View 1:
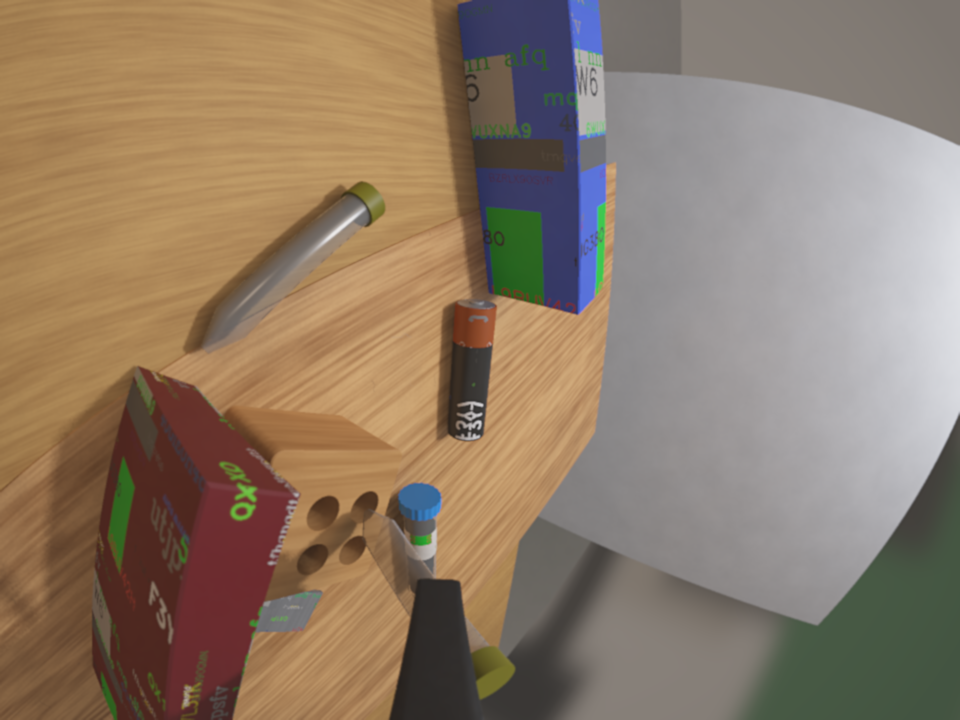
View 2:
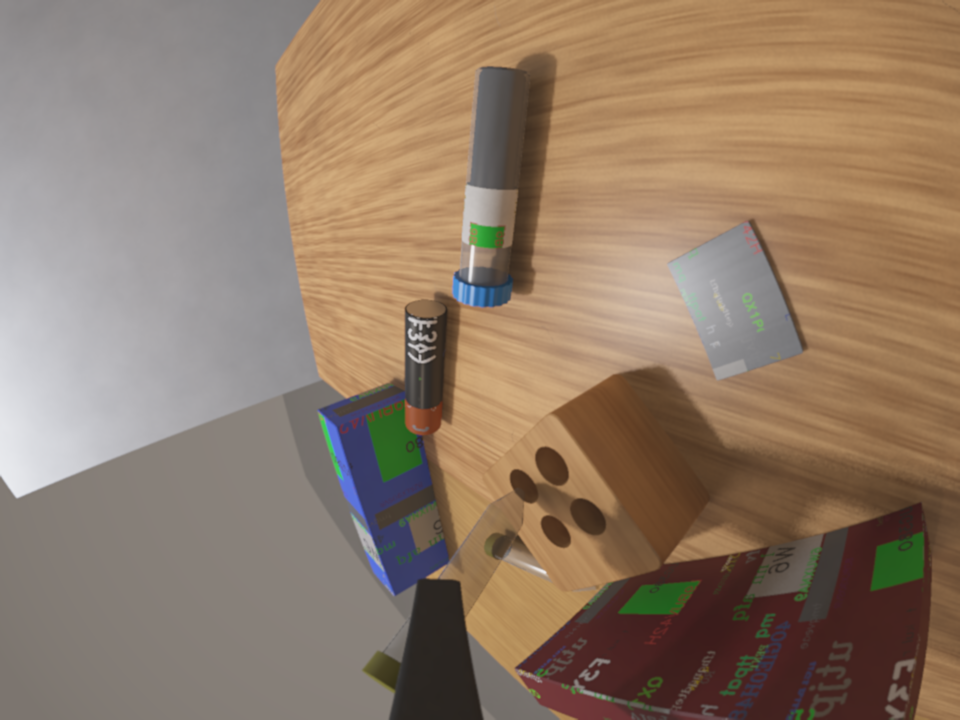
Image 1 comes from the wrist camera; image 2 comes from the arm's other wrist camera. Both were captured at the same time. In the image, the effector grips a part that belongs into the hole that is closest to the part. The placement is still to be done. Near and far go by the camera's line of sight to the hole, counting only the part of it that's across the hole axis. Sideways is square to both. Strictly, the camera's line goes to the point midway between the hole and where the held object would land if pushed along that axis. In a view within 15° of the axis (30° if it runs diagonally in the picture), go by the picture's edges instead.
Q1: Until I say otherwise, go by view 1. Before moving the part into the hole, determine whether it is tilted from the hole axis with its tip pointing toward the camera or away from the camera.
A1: Away
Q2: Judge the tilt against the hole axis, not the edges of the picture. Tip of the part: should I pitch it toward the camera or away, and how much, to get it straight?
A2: Toward, 14°
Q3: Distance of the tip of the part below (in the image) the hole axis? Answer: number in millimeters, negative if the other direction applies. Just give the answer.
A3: 0.8
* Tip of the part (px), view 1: (367, 512)
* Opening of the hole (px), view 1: (364, 507)
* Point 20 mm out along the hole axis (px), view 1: (410, 539)
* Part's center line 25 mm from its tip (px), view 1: (401, 565)
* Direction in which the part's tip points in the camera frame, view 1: [-0.55, -0.30, 0.77]
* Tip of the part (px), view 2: (520, 491)
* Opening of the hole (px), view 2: (523, 486)
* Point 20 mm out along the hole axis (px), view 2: (472, 520)
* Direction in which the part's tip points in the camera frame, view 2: [0.48, -0.49, 0.73]
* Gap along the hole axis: 2.3 mm
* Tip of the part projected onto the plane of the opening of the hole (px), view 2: (525, 487)
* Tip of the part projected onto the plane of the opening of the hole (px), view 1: (363, 509)
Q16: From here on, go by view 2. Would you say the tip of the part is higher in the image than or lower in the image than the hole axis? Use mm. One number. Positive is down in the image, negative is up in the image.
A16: 0.6
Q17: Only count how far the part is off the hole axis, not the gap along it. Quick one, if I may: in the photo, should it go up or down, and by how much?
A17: Up, 0.6 mm
